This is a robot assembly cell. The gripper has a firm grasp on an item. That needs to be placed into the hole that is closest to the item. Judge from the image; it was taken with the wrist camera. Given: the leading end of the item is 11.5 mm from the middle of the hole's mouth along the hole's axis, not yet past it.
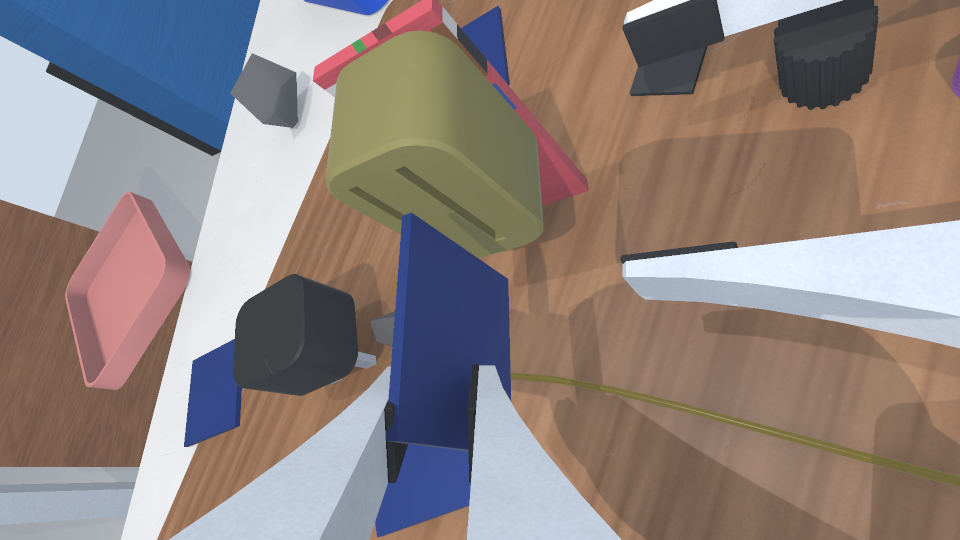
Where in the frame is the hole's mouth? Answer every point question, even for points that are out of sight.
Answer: (456,209)
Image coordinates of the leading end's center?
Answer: (462,250)
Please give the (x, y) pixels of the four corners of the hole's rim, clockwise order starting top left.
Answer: (394,171), (404,167), (504,238), (495,240)
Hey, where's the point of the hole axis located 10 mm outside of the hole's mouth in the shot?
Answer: (456,241)
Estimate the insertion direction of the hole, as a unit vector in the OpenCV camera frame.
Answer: [-0.03, -0.92, 0.38]
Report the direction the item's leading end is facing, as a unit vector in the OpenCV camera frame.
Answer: [0.00, -0.91, 0.41]
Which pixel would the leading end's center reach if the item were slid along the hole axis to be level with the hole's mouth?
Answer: (461,213)
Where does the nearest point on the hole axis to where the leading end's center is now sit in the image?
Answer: (456,246)
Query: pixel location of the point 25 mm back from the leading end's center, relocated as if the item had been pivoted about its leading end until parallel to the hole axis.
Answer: (462,340)
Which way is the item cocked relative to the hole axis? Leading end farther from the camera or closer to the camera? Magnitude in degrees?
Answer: 2° farther
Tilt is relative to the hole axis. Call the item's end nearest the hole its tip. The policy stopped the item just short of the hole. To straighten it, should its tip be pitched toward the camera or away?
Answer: Its tip should be pitched toward the camera.
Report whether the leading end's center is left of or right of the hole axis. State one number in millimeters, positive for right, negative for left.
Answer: 2
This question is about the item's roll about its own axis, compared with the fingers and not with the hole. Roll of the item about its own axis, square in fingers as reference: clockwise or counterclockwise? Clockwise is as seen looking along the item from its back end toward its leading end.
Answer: counterclockwise
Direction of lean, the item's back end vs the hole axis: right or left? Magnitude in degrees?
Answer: 1° left
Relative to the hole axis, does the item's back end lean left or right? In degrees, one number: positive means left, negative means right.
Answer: 1
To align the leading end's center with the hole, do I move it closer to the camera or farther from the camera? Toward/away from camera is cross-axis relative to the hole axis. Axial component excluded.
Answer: closer
